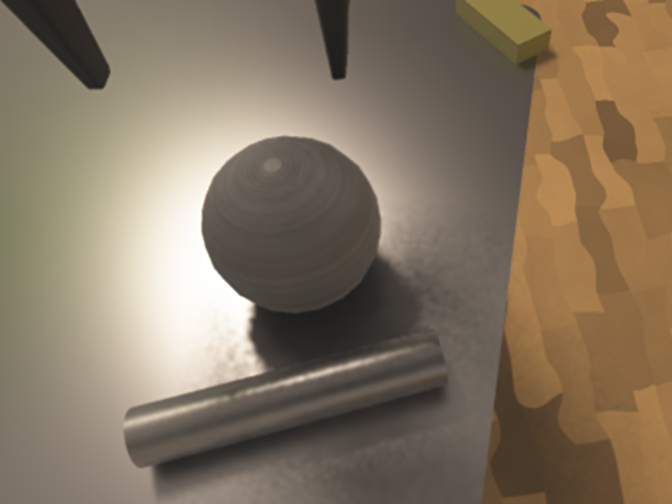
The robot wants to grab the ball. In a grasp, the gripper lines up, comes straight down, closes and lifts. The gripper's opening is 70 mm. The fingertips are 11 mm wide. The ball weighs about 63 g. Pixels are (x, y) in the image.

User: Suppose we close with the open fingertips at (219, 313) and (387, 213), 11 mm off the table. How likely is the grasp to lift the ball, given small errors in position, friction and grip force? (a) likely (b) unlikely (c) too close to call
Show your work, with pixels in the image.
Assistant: Way in: clear.
The fingers overlap it by 48 mm from their tips.
Width at the pads: 58 mm
Once gripped, the pads press on it head-on.
Weight: about 63 g
Center of mass: (293, 224), 3 mm horizontally from the middle of where it's gripped
The pads can hold that.
Answer: a
